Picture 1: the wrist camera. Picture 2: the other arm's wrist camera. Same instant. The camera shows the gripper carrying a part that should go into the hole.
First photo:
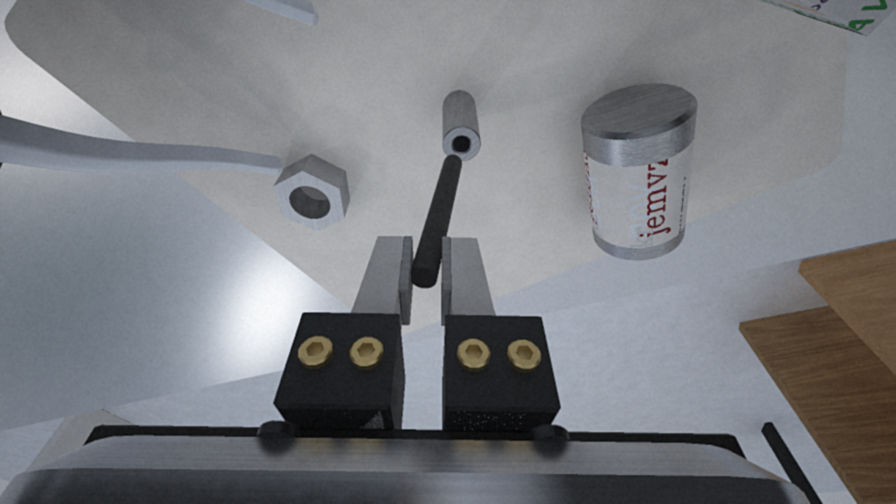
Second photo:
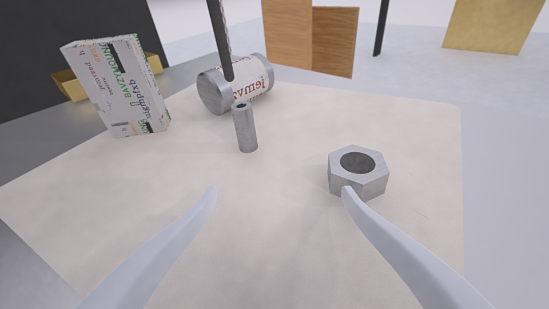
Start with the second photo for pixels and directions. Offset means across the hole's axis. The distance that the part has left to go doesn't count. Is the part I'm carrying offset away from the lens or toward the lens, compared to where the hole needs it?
It's offset toward the lens.

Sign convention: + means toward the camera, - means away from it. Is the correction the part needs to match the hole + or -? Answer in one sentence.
The correction is -.

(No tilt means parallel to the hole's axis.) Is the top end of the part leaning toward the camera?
Yes

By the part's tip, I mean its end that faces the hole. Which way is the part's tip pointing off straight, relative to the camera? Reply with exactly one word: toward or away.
away
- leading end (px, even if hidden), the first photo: (453, 159)
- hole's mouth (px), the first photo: (461, 145)
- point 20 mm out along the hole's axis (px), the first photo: (463, 172)
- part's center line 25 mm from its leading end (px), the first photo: (443, 198)
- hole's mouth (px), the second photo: (240, 105)
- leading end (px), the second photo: (230, 81)
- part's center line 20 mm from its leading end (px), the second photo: (223, 50)
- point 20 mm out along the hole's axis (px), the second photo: (235, 77)
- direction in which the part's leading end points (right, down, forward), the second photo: [0.07, 0.69, 0.72]
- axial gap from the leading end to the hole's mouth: 20 mm
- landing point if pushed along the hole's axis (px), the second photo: (236, 109)
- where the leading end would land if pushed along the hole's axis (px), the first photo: (452, 133)

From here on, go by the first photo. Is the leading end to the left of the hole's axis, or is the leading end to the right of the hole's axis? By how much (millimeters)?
3 mm left

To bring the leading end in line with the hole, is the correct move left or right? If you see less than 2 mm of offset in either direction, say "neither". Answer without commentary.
right

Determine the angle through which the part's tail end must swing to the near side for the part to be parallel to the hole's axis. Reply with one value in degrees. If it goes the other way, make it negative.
-3.6

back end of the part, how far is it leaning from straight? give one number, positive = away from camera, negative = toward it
-3.6°
